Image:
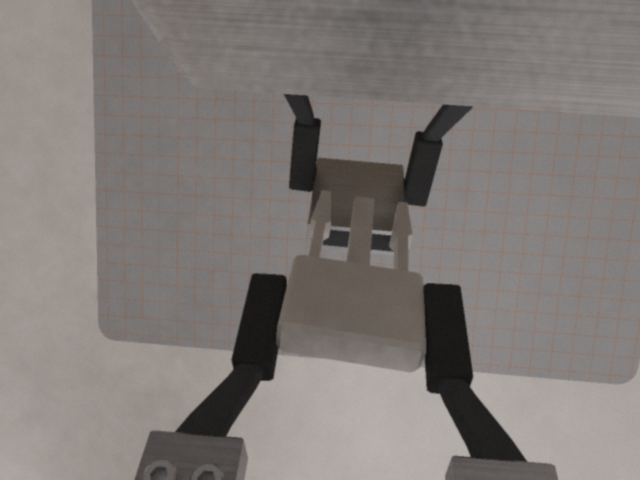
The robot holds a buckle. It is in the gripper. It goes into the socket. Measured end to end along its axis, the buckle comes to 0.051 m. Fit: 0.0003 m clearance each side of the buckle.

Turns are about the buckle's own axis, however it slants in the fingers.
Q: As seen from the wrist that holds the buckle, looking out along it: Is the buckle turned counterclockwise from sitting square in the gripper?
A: No

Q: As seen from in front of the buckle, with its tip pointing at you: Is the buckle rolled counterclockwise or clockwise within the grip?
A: Counterclockwise

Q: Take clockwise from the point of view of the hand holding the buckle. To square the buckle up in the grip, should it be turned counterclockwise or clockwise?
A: Counterclockwise

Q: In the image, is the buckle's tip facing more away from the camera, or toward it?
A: Away
